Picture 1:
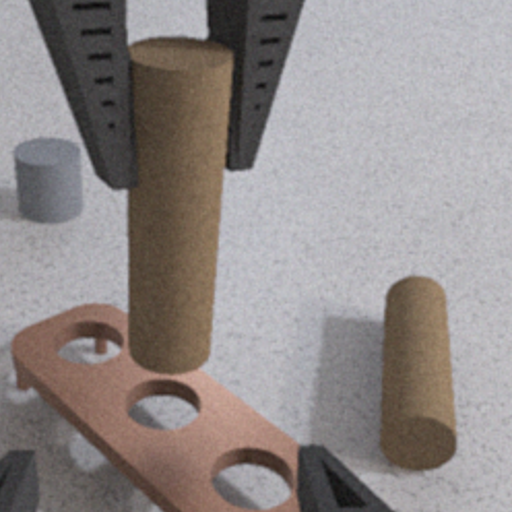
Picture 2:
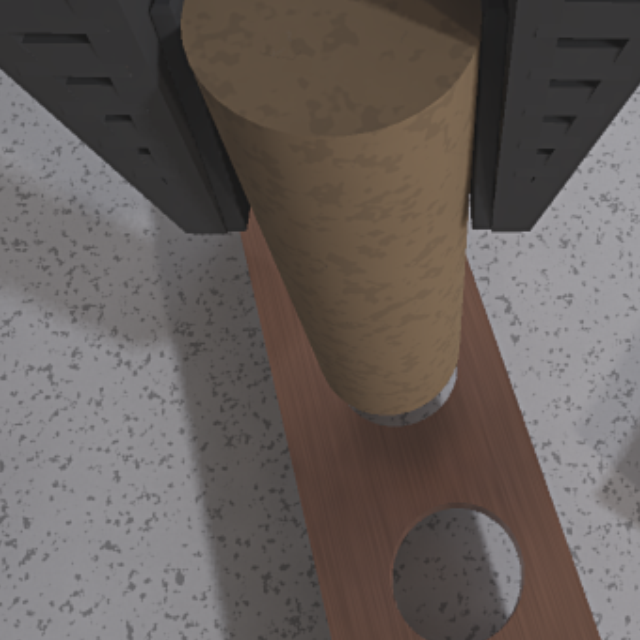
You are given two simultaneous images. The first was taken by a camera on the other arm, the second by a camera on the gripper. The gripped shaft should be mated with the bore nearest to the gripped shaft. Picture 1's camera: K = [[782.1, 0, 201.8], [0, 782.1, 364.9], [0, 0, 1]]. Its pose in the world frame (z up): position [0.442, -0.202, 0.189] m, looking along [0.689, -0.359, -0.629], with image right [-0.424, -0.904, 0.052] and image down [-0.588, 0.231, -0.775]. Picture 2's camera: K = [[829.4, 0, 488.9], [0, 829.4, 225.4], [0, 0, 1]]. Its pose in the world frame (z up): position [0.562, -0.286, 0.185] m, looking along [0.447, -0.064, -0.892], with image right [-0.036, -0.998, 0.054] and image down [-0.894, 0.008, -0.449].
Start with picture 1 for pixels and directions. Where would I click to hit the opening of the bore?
(163, 403)
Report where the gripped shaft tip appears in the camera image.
(169, 348)
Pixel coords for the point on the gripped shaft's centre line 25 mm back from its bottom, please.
(172, 277)
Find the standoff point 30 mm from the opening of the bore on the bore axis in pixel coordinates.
(165, 328)
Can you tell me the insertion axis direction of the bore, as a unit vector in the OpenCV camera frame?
[-0.05, 0.78, 0.63]
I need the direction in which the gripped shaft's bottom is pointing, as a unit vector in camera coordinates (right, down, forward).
[-0.05, 0.78, 0.63]
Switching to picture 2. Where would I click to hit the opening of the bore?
(396, 365)
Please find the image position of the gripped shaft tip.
(389, 345)
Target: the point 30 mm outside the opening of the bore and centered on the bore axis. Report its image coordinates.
(389, 313)
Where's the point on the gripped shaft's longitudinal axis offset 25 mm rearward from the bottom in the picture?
(380, 291)
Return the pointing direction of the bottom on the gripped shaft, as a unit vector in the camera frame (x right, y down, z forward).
[-0.05, 0.45, 0.89]
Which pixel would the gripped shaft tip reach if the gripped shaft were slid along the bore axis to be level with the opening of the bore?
(396, 385)
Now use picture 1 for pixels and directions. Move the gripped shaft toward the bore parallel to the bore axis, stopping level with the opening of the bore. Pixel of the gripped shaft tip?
(167, 411)
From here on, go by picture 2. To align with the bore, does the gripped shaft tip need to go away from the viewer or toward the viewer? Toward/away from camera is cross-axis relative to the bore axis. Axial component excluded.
Away
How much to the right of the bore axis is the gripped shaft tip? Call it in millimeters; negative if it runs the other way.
-0.8
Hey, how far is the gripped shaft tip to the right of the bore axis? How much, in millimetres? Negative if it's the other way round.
-0.8
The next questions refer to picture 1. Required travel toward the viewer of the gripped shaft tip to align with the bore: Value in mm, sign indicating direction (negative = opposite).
-3.8
